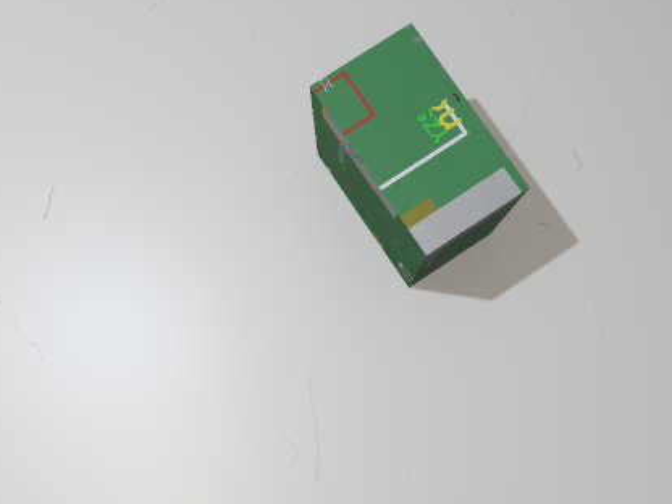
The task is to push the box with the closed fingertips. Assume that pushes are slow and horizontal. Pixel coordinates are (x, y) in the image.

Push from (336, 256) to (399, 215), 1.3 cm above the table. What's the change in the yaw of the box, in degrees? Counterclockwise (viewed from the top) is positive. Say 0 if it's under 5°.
28

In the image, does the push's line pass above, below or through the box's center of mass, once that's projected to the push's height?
Below it

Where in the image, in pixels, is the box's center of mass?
(410, 168)

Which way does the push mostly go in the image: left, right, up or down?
right
